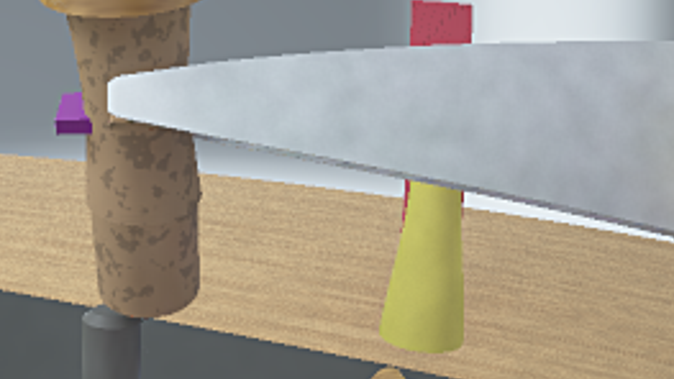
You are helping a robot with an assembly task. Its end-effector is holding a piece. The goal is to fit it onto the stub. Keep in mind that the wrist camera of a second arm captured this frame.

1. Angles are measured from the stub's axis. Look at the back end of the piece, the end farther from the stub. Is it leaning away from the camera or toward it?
Toward it

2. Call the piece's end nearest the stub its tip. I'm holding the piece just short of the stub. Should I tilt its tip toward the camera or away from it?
Toward the camera.

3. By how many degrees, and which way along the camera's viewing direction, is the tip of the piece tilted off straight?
19.0° away from the camera

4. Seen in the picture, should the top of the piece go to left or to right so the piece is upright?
right

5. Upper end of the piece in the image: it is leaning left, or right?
left

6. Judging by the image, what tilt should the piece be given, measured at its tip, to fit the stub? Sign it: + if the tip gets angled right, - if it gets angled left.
-3.5°

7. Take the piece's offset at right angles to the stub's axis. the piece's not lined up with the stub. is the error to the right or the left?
to the right

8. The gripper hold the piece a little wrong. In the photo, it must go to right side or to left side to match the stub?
Left side
